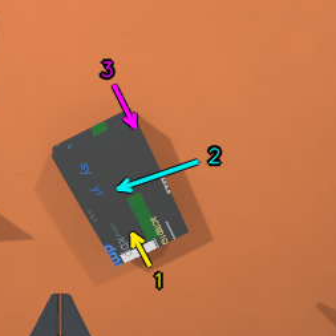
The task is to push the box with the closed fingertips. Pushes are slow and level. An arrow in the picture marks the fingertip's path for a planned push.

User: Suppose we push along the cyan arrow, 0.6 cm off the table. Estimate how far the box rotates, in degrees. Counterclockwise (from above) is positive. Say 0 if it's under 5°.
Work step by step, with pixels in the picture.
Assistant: The push goes from (197, 161) to (119, 188).
In the picture, it goes mostly left.
The center of mass is at (122, 191). Projected to the push's height, it's at (121, 187).
The push's line passes through the center of mass.
Pushing left, through the center of mass, slides it with almost no turn.
Answer: 0
